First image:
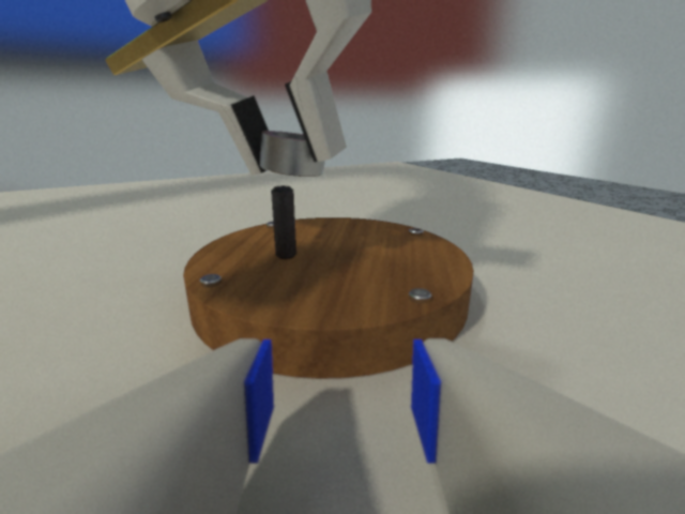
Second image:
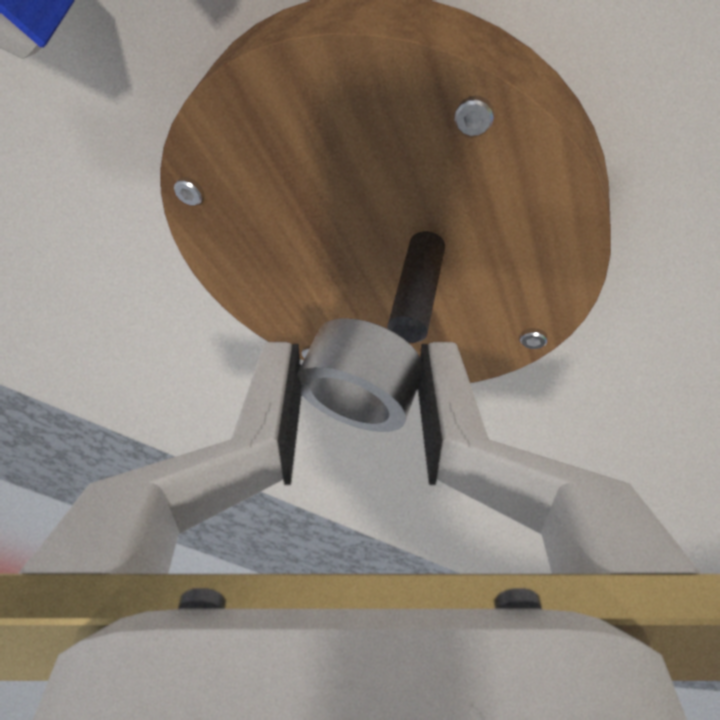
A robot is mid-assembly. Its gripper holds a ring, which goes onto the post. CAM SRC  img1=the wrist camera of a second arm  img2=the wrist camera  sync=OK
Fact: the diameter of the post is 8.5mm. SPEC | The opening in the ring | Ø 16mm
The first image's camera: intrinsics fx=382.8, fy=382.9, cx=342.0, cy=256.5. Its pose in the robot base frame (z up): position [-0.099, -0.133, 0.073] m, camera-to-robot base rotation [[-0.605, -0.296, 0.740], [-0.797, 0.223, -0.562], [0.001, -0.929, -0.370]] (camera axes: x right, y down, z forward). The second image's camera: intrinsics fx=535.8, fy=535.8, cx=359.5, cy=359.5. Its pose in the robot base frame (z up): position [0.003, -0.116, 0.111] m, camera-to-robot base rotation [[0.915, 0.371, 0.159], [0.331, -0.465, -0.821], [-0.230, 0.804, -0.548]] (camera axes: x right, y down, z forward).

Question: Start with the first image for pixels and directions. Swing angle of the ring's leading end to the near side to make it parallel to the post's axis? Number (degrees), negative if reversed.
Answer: +2.3
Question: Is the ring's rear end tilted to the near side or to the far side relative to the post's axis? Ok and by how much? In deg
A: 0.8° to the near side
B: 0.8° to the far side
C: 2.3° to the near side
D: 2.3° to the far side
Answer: C
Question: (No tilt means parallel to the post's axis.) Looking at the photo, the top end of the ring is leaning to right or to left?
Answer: right
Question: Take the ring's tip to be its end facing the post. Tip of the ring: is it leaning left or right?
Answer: Left.
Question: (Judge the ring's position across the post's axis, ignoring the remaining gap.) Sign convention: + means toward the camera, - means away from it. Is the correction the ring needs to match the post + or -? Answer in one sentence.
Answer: The correction is -.
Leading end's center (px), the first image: (292, 169)
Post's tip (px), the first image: (282, 187)
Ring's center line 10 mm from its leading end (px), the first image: (294, 140)
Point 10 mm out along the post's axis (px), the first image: (280, 159)
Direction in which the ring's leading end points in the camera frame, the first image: [-0.14, 0.91, 0.38]
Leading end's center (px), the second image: (370, 353)
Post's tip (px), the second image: (406, 334)
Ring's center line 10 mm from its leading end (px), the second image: (351, 395)
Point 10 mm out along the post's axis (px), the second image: (397, 374)
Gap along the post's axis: 7.1 mm
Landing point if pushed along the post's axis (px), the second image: (377, 325)
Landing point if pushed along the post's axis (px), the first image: (293, 189)
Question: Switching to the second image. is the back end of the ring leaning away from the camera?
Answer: yes
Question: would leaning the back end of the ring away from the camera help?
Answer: no
